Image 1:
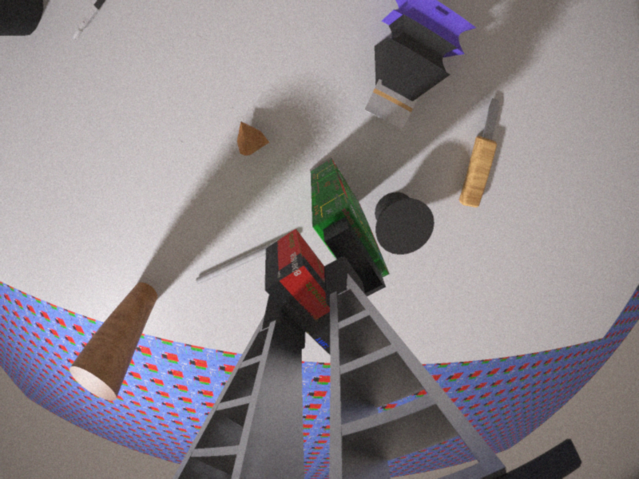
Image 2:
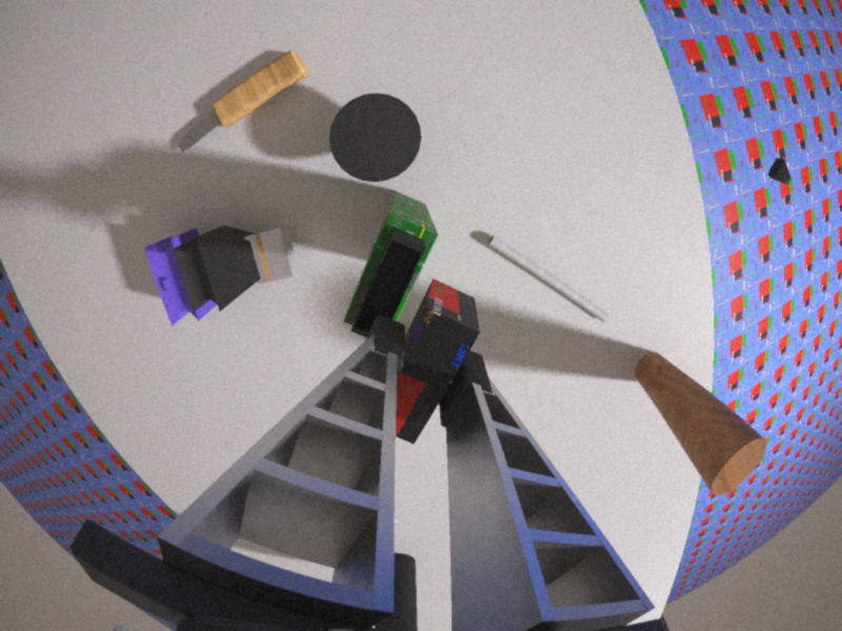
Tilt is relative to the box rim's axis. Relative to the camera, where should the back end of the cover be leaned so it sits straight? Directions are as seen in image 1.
Away from the camera
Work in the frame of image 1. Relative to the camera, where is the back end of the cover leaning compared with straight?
Toward the camera
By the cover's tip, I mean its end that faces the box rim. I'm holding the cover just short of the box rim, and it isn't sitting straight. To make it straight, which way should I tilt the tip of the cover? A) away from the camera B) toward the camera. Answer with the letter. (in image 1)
B
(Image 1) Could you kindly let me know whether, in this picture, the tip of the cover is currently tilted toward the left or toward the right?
The tip is tilted toward the left.
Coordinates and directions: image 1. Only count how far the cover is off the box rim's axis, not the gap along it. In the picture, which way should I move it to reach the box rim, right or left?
right
